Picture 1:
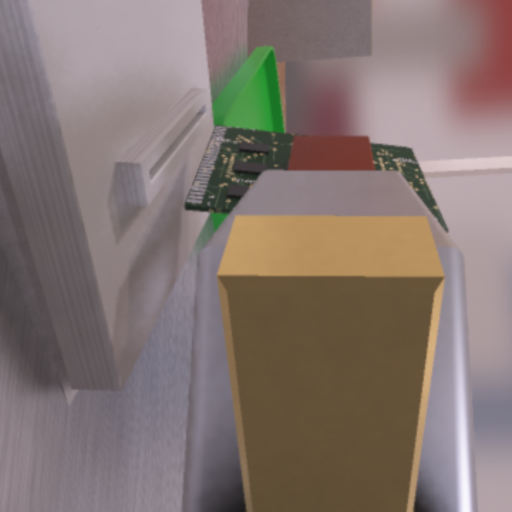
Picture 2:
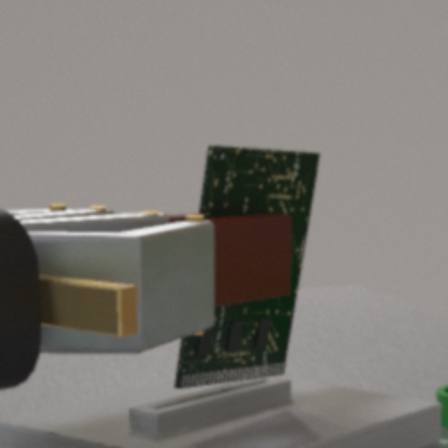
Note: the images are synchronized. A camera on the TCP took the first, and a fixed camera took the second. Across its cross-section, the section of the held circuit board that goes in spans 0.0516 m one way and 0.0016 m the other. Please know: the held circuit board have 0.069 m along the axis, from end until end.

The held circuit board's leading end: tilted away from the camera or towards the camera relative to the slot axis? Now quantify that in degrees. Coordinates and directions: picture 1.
Towards, 8°
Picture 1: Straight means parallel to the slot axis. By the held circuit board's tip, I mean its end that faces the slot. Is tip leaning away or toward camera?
toward
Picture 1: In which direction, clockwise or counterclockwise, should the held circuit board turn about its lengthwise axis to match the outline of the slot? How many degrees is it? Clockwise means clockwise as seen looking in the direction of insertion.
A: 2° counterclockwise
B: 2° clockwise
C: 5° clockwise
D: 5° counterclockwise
B
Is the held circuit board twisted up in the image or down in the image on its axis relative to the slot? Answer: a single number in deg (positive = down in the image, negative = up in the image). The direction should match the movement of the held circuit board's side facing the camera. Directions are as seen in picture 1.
+2
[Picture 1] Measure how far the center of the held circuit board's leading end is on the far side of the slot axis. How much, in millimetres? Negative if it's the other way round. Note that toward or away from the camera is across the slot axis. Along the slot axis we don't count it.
+2.8
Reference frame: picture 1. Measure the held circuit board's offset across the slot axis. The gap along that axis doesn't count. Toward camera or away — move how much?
2.8 mm toward the camera.
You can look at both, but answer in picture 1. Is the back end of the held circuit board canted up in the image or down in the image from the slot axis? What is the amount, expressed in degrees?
Down, 5°
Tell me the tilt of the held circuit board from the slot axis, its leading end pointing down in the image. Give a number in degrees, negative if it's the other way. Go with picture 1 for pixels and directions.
-5
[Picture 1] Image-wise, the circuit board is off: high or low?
Low
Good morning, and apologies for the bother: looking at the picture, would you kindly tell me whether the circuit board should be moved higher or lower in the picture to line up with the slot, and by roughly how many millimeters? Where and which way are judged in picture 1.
Higher, by 6.9 mm
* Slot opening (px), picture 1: (183, 137)
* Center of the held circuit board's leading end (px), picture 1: (201, 161)
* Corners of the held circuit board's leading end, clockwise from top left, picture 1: (215, 125), (214, 130), (184, 208), (184, 203)
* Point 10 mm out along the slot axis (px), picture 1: (217, 137)
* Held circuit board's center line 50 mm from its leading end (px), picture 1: (367, 178)
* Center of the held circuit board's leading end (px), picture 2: (231, 381)
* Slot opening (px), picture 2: (213, 393)
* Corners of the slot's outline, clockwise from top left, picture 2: (150, 407), (265, 379), (271, 380), (156, 408)
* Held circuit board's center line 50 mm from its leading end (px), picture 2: (257, 215)
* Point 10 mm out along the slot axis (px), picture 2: (212, 361)
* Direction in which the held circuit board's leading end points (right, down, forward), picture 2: [-0.17, 0.93, 0.32]
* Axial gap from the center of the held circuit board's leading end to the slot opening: 4.8 mm
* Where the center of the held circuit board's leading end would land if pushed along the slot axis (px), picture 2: (231, 396)
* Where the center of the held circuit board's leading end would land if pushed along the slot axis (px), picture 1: (185, 160)
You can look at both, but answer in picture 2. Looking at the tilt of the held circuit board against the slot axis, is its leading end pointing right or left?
Left
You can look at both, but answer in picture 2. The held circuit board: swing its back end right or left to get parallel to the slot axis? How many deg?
Left, 9°
